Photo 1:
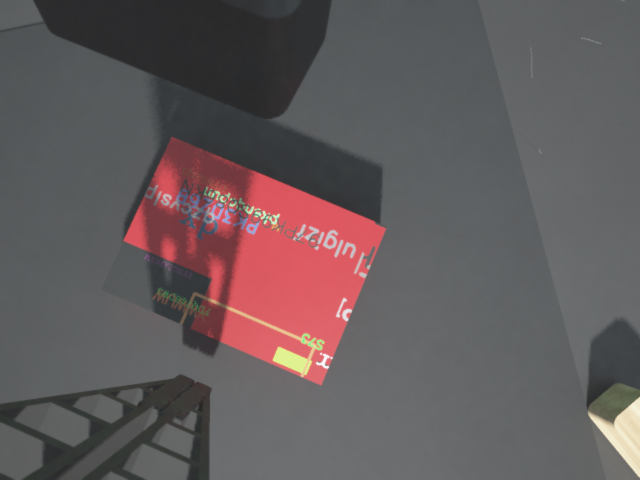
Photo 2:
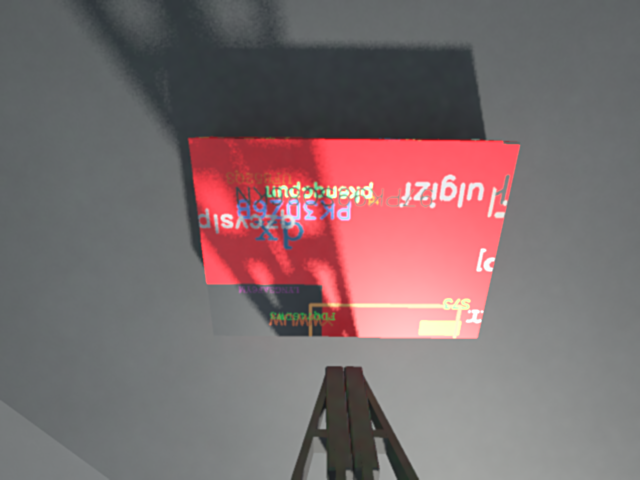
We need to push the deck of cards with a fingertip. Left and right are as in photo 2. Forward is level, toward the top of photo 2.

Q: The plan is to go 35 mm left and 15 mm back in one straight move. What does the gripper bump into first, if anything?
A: Nothing
